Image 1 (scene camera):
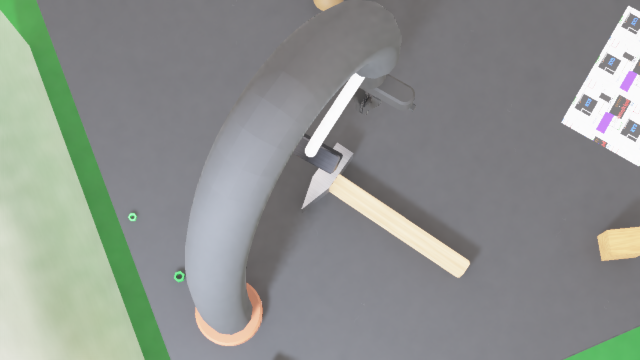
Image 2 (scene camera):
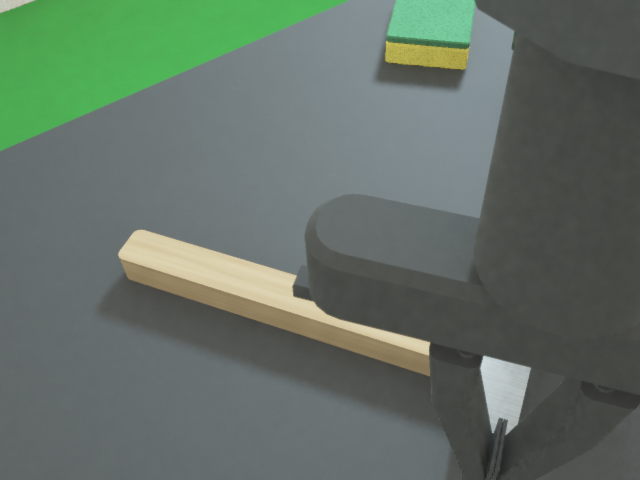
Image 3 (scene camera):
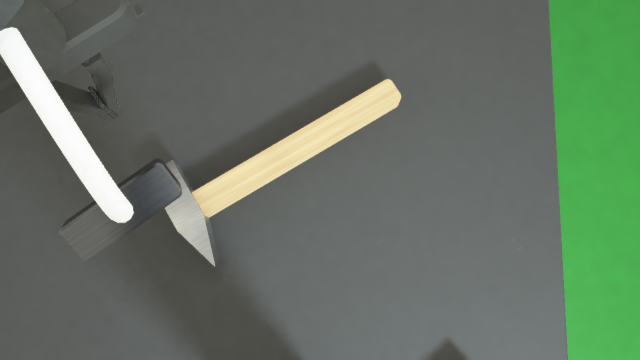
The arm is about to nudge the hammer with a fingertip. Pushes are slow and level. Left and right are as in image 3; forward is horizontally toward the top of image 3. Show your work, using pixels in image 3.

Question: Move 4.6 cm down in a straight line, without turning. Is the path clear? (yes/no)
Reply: Path of the gripper's tip: [111, 109] to [129, 124]
Height above the table: 8.0 cm to 3.4 cm
Nothing is in the way.
Answer: yes
